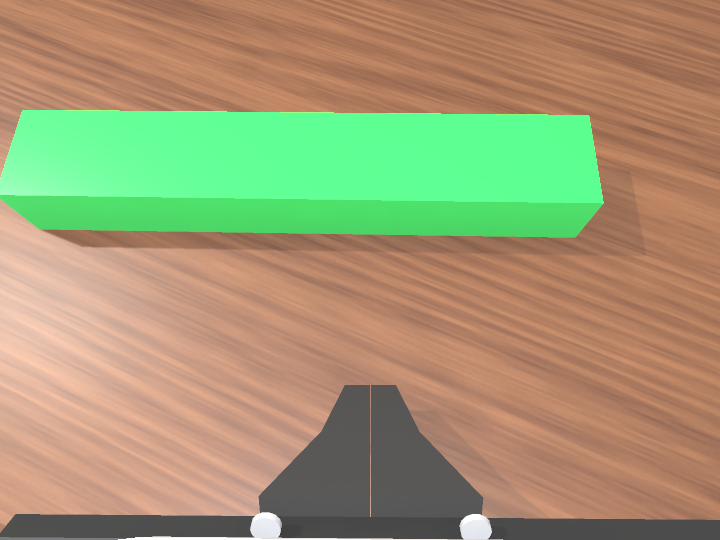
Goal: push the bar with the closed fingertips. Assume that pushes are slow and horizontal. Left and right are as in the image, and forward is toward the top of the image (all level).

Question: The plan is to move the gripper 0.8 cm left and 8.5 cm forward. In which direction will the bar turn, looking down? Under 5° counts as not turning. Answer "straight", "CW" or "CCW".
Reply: CCW
